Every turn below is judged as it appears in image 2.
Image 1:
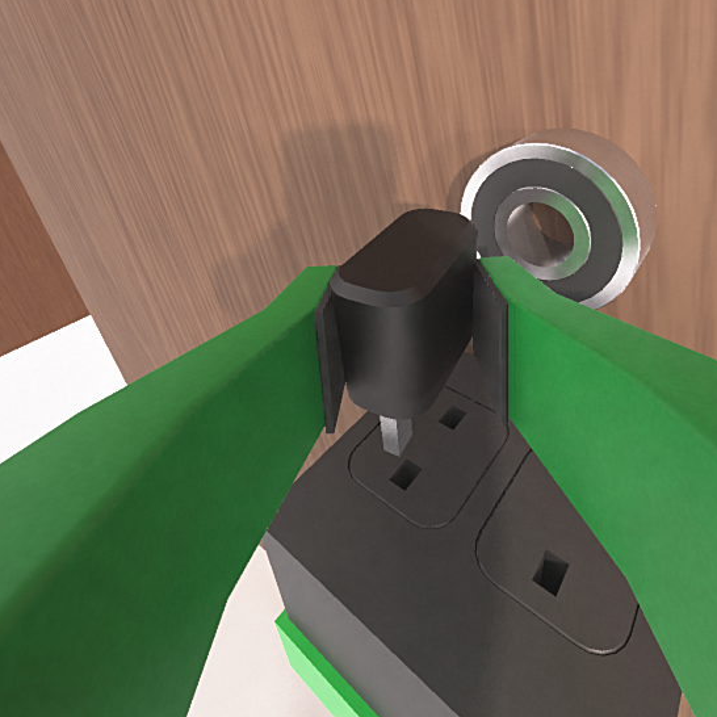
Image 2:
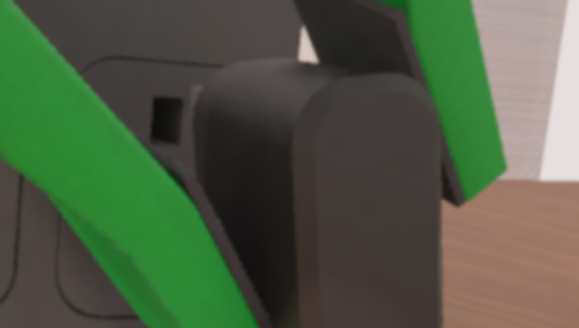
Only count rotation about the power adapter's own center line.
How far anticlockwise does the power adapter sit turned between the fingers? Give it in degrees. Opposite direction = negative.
-29

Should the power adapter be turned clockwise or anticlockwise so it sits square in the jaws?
Anticlockwise
